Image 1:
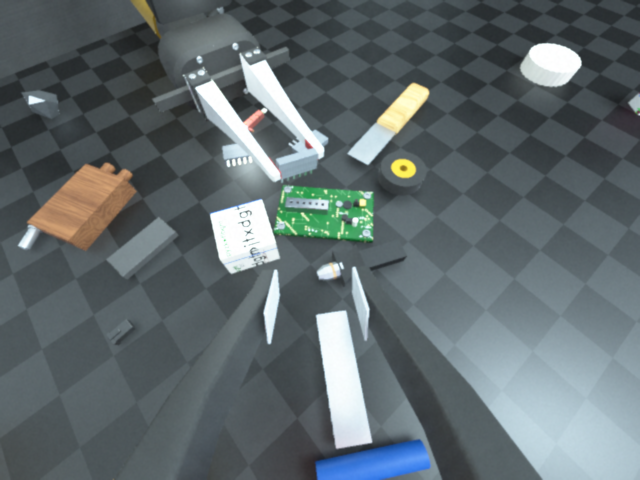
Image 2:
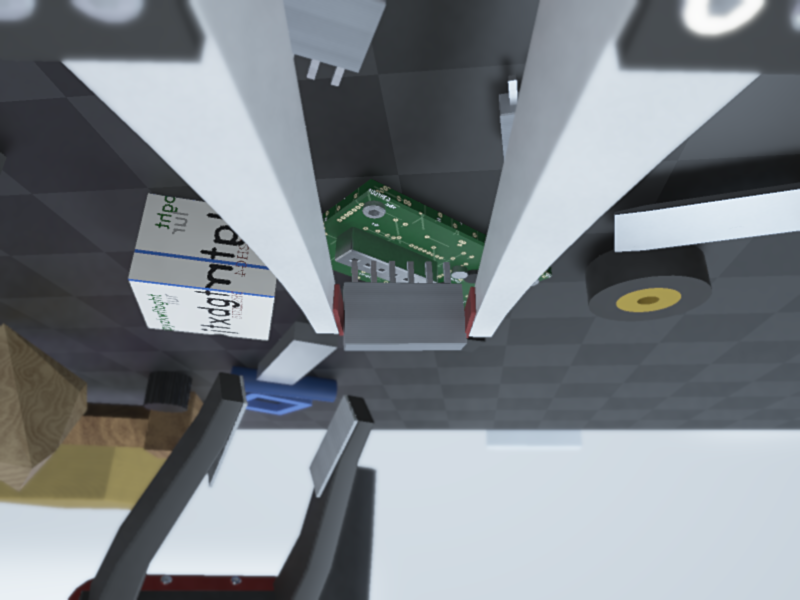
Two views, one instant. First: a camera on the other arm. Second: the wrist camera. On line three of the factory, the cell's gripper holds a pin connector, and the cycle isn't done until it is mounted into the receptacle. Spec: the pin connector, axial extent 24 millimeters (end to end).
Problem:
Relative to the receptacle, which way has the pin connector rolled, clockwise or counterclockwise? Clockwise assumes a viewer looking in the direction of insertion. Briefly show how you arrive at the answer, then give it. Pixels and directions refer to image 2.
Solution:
Across its leading end, its midline runs from (351, 261) to (448, 263)
Matched to the receptacle, that would run from (361, 250) to (436, 272)
So it's rolled about 31° counterclockwise
Answer: counterclockwise

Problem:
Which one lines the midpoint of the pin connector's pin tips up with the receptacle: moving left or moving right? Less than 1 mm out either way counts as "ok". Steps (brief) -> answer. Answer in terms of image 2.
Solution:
Leading end at (400, 262), receptacle at (388, 273)
Gap along the axis ≈ 7.2 mm
Pushed straight in, it lands at (401, 239)
Its miss has a component of 12.4 px right
Scale that way ≈ 3.38 px/mm
Offset = 12.4 / 3.38 = 3.7 mm
Answer: left

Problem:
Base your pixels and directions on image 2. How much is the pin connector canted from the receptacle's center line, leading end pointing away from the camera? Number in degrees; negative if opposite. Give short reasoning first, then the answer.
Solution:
Leading end at (400, 262)
20 mm back along its center line: (404, 332)
If it were straight, that would be at (399, 330)
The difference has a component of 1.5 px farther from the camera
At about 1.33 px/mm, that's 1.5 / 1.33 = 1.1 mm
Its rear end leans asin(1.1 / 20) = 3° that way, so its leading end points closer to the camera
Answer: -3

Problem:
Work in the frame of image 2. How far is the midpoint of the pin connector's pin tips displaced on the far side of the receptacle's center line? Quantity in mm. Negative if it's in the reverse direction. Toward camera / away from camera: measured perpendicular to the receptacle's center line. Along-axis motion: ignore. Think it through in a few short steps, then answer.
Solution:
Image 2: leading end at (400, 262), receptacle at (388, 273)
Image 1: leading end at (296, 177), receptacle at (307, 203)
Let g be the gap along the axis, d the offset away from image 2's camera, and s the offset to the right in image 2
s ≈ 3.7 mm
In image 2 it looks -3.1 mm out along the axis: 0.9 g + 0.44 d = -3.1
In image 1 it looks 21.1 mm out along the axis: 0.57 g - 0.71 d + 0.41 s = 21.1
Solving: g = 7.2 mm, d = -21.8 mm
Answer: -21.8

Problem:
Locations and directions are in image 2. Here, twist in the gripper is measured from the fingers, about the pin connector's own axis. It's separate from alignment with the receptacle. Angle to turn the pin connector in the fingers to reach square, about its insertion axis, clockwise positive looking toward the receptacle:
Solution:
-9°

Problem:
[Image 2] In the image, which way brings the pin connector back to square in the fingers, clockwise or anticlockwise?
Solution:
anticlockwise

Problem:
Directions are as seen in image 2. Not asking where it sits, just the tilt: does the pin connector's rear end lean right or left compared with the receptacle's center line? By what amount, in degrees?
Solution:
right, 4°

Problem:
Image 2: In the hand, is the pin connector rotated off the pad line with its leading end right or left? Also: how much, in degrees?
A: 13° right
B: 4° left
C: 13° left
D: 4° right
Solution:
B

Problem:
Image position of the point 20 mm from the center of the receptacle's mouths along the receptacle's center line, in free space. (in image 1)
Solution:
(306, 187)

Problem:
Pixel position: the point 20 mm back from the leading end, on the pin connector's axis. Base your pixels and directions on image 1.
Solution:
(297, 159)

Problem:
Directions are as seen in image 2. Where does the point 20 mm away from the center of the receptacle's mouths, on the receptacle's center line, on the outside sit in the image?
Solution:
(386, 333)

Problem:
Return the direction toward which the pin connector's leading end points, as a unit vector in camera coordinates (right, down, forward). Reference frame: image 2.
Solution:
[-0.05, -0.94, 0.34]

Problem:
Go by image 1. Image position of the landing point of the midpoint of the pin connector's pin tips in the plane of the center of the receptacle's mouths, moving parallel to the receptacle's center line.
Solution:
(297, 182)
